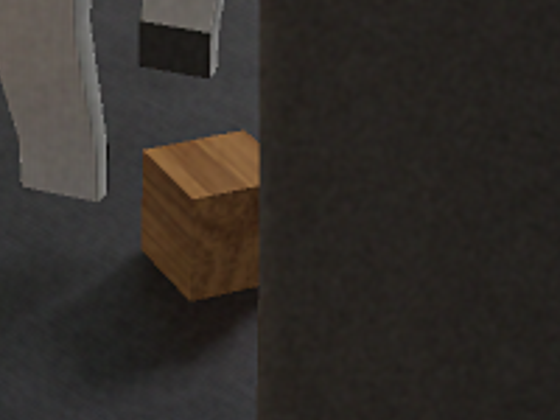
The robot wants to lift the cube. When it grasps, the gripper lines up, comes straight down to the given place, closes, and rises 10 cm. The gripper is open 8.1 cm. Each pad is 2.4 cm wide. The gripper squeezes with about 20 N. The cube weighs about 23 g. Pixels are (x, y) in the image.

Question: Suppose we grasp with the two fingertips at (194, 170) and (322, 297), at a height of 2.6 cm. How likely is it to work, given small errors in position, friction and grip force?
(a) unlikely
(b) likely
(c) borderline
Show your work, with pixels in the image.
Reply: Way in: a finger hits the cube at (158, 152).
Answer: a
